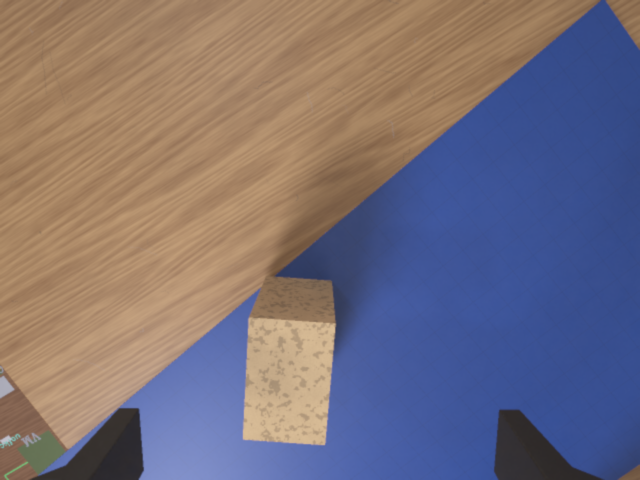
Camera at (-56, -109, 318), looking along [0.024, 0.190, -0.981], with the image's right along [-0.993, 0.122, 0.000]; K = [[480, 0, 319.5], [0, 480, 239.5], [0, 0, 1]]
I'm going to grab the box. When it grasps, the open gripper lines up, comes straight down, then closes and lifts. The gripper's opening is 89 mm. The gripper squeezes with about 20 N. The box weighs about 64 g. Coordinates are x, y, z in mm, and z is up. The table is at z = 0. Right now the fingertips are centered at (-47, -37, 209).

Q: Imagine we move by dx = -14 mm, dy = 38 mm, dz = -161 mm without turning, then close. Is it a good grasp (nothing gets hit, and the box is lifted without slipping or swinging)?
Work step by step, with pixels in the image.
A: Open fingertips: (275, 331) and (425, 332)
Their height above the table: 48 mm
Way in: a finger hits the box at (269, 371).
Answer: No

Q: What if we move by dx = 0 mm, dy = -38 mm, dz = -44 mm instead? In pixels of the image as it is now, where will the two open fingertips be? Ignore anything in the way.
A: (168, 254) and (441, 255)

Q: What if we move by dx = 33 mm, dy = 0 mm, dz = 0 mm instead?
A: (12, 454) and (365, 455)

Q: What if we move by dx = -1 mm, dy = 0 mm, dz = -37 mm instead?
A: (185, 372) and (459, 373)
